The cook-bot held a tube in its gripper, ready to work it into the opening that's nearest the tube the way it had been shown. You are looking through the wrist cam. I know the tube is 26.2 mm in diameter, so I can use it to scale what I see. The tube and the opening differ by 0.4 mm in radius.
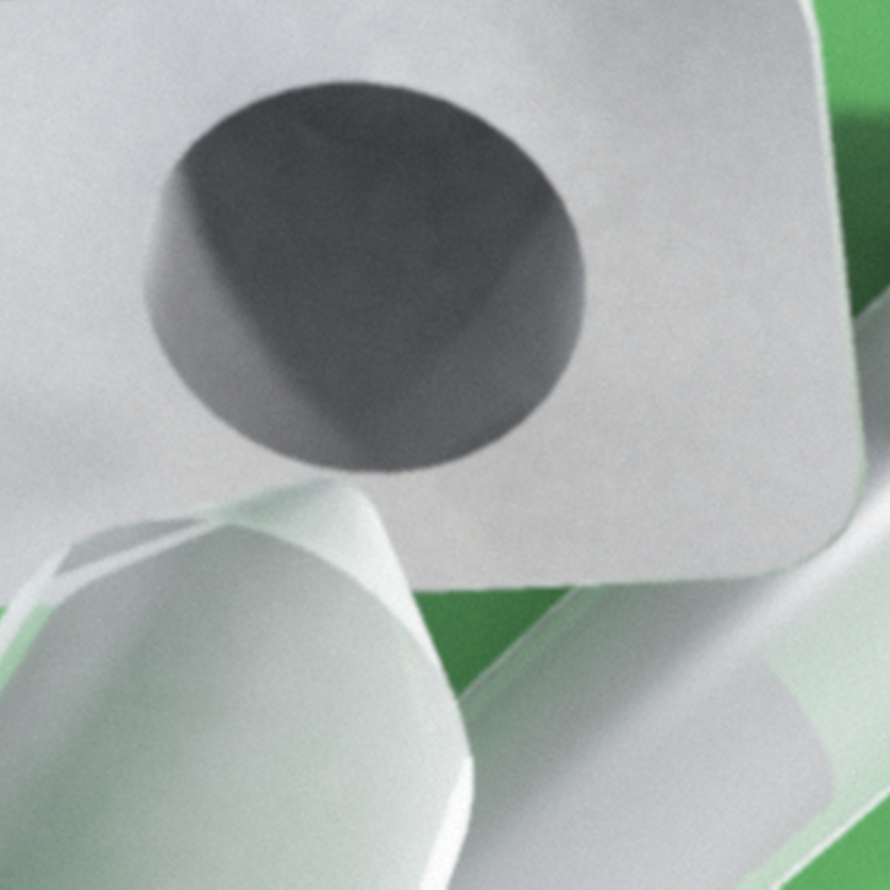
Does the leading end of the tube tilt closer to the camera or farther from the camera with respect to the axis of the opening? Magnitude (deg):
0.0°
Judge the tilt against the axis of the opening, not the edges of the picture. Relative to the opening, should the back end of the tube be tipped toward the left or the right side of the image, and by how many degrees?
Toward the right side, 9.3 degrees
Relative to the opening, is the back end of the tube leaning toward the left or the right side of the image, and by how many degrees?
Toward the left side, 9.3 degrees
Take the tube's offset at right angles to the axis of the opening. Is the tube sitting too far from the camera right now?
Yes
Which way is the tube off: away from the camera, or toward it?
away
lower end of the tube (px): [326, 526]
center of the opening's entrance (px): [359, 282]
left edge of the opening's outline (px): [142, 246]
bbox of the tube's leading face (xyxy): [272, 477, 380, 574]
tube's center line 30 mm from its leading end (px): [189, 805]
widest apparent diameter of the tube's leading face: 113 px
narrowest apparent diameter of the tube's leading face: 91 px
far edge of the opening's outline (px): [332, 470]
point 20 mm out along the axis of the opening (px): [336, 440]
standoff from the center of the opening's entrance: 10.6 mm
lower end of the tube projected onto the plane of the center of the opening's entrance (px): [338, 439]
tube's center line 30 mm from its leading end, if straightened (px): [283, 829]
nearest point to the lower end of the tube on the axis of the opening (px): [347, 362]
